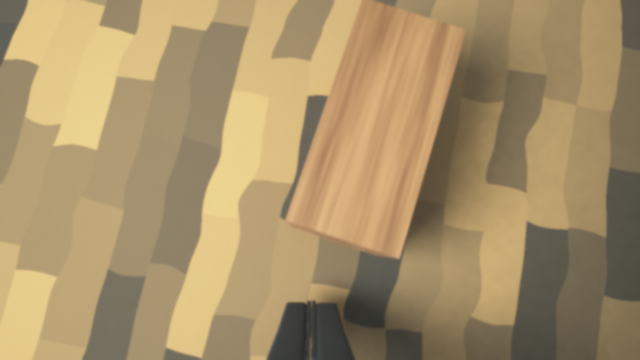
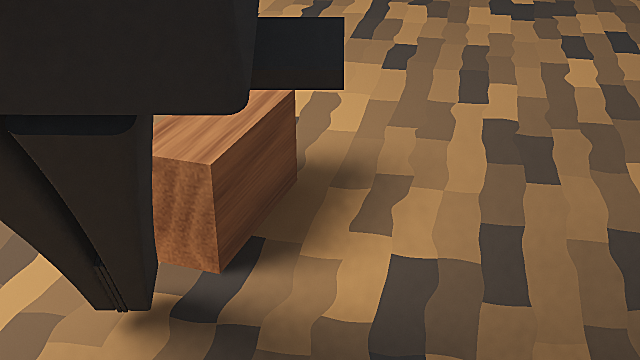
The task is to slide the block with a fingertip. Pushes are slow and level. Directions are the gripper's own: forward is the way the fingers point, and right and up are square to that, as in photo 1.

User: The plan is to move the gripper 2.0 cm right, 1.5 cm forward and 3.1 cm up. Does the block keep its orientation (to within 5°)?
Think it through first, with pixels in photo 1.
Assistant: The push goes from [311, 320] to [372, 214].
In photo 1, it goes mostly up.
The center of mass is at [369, 139]. Projected to the push's height, it's at [365, 147].
The push's line passes right of the center of mass.
Pushing up, right of the center of mass, turns it counterclockwise.
Answer: No.

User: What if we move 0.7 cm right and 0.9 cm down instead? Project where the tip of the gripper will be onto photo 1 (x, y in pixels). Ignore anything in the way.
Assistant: [332, 344]
